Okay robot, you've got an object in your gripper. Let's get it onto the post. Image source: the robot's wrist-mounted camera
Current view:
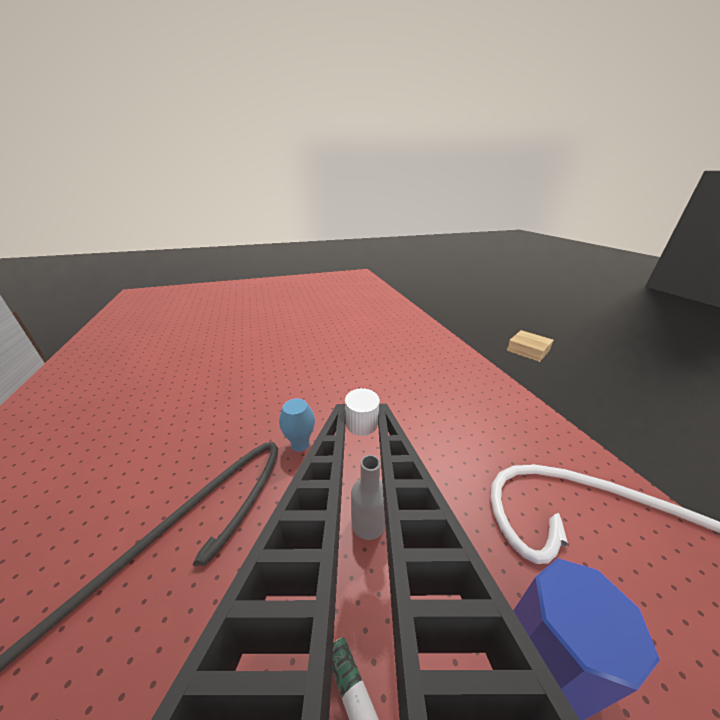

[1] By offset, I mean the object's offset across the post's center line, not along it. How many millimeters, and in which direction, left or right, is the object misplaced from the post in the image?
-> 5.3 mm, left
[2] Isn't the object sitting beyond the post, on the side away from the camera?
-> Yes
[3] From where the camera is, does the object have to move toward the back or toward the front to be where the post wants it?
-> front
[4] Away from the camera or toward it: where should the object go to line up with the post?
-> Toward it
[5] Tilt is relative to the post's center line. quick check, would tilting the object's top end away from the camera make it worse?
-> no
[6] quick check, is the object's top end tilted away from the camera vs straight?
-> no
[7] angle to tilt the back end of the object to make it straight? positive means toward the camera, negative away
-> -4°
